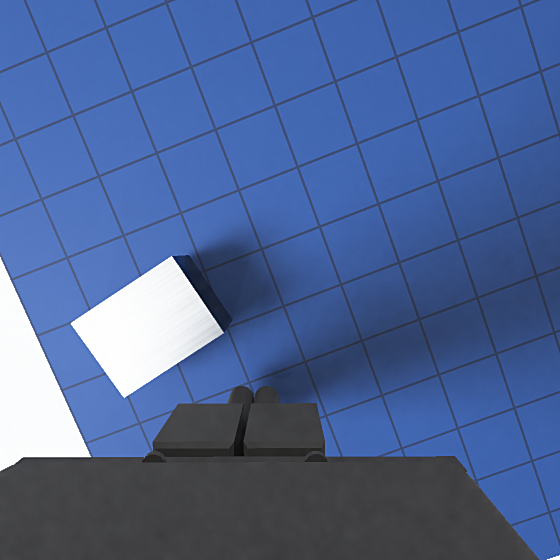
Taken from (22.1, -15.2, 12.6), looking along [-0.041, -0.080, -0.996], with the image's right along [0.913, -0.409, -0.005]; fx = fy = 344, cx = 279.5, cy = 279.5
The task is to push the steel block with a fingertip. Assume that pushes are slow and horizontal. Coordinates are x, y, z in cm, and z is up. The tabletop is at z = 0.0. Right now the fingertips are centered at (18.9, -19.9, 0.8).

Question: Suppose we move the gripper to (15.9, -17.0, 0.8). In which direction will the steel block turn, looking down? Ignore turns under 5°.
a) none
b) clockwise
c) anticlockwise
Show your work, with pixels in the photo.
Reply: The push goes from (254, 407) to (142, 368).
In the photo, it goes mostly left.
The center of mass is at (158, 321).
The push's line passes below the center of mass.
Pushing left, below the center of mass, turns it clockwise.
Answer: b
